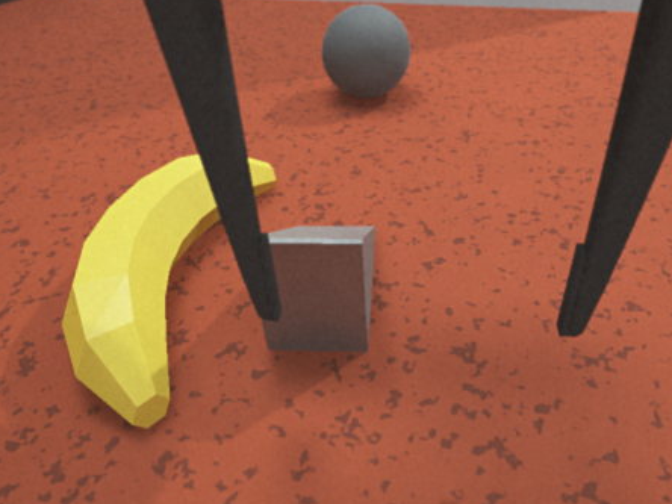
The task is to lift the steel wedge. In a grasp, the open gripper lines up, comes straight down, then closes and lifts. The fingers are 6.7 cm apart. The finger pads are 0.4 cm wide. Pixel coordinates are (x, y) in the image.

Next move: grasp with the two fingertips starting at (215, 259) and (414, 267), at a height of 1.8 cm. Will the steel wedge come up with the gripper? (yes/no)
yes
